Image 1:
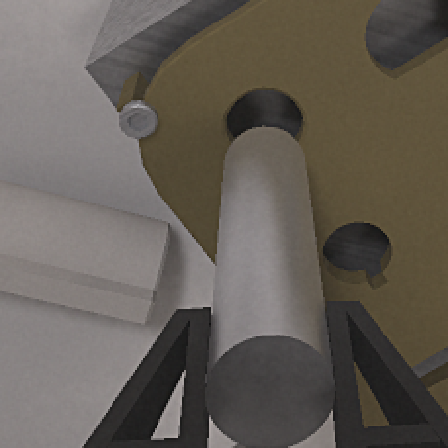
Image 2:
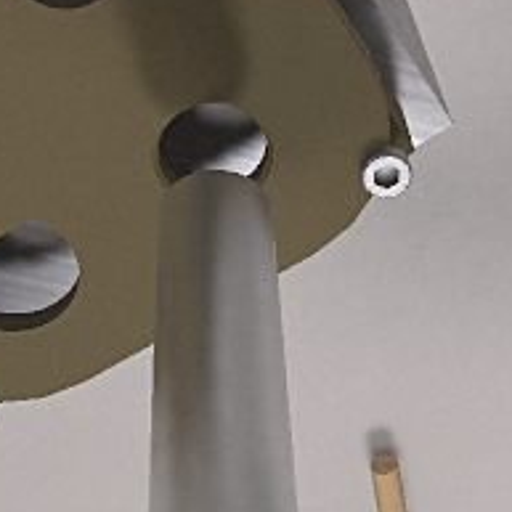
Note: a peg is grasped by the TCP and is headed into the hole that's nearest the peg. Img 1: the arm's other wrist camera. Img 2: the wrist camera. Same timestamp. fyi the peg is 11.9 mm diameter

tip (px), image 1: (265, 165)
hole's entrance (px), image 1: (264, 127)
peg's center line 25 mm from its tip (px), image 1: (266, 242)
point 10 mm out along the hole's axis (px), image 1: (265, 156)
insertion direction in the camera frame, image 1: [-0.08, -0.32, 0.94]
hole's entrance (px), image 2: (212, 155)
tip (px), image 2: (215, 216)
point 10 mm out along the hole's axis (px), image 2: (213, 200)
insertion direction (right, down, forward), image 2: [-0.08, -0.45, 0.89]
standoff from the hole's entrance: 13.0 mm
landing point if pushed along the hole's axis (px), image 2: (213, 156)
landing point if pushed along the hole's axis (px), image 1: (264, 126)
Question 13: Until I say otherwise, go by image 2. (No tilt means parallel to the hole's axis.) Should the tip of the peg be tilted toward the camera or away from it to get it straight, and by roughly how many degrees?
Away from the camera, 6°
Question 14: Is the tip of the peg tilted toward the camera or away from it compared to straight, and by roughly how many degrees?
Toward the camera, 6°
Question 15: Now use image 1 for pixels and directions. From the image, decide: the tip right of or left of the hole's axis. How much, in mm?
0.1 mm left
